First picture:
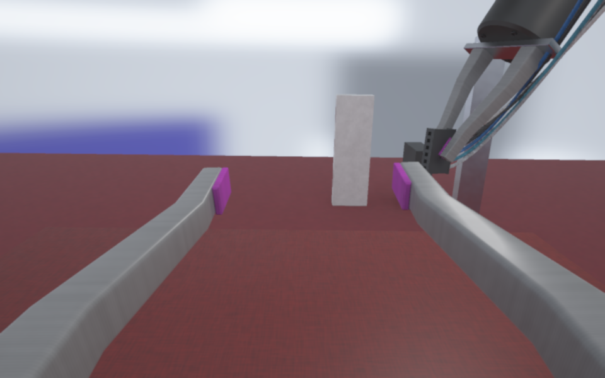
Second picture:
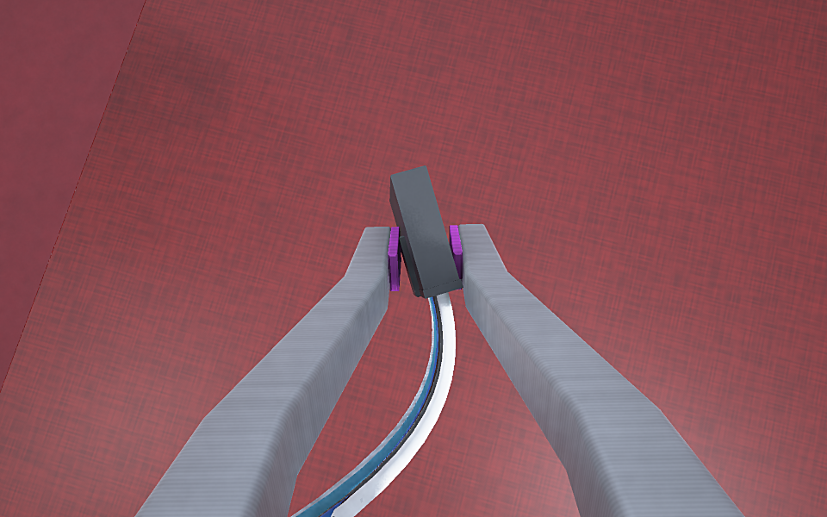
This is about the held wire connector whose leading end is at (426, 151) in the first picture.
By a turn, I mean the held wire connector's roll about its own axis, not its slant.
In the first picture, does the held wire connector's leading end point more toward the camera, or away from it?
toward
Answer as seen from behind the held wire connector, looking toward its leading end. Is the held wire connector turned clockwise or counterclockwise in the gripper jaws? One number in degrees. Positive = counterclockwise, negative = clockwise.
-4
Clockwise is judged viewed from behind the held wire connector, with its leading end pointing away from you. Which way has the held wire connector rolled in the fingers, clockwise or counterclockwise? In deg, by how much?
clockwise, 4°
